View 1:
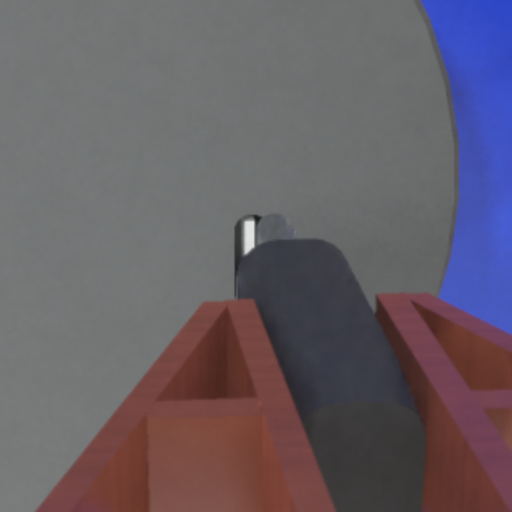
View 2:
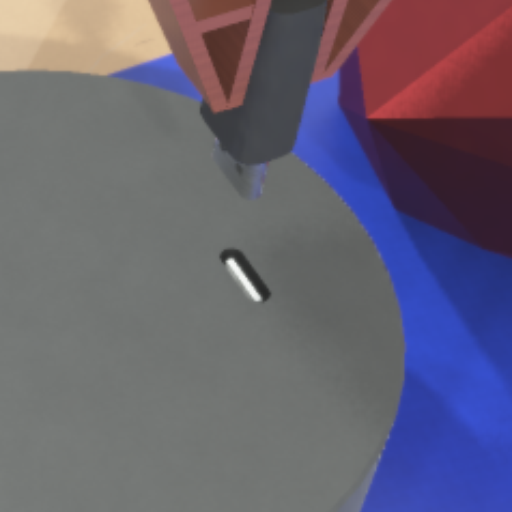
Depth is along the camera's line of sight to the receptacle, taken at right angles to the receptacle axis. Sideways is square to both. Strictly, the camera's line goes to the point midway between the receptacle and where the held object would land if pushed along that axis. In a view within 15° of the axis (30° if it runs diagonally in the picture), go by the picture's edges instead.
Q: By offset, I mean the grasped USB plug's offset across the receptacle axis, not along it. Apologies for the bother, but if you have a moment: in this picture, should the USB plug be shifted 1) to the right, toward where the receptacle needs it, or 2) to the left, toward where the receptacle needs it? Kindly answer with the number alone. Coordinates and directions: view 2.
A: 1
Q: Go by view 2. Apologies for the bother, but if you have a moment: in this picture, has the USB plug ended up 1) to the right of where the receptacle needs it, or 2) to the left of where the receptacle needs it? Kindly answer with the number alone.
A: 2
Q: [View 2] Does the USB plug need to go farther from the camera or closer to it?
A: Closer to the camera, by 4 mm.
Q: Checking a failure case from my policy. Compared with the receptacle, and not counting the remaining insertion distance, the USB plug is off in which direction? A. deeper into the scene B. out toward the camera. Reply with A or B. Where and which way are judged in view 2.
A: A
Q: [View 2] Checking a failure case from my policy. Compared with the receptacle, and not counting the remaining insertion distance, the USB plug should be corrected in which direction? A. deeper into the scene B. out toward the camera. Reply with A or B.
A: B
